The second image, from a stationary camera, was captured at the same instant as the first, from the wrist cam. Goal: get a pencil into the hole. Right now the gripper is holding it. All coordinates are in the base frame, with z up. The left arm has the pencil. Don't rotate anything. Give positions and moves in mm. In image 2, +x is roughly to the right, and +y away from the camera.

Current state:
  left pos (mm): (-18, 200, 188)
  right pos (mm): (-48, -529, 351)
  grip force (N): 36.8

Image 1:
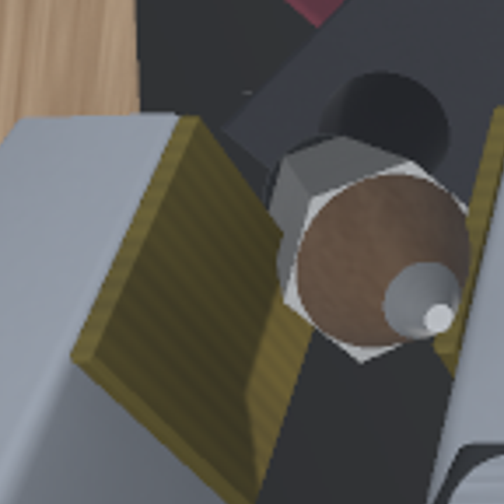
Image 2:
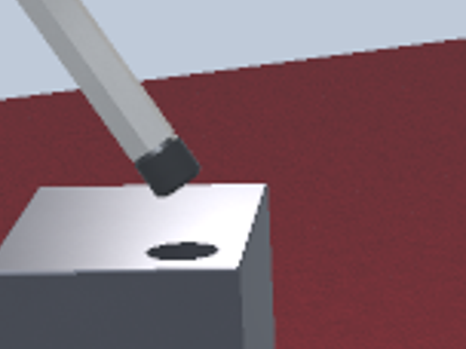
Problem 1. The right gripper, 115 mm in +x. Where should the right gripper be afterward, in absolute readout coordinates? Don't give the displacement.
(67, -529, 351)
